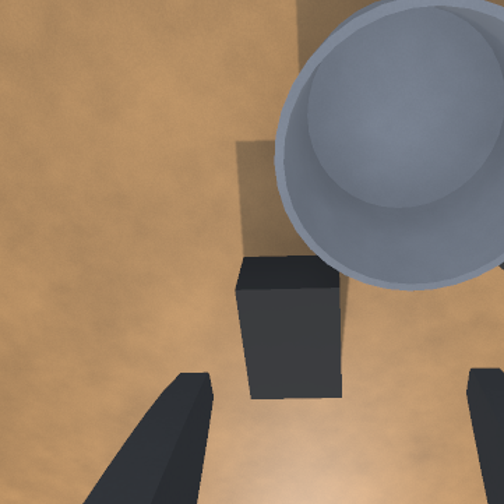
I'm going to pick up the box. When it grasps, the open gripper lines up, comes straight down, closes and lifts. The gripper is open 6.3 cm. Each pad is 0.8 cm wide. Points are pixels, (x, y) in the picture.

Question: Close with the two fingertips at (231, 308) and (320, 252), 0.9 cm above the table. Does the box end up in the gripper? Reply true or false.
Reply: false
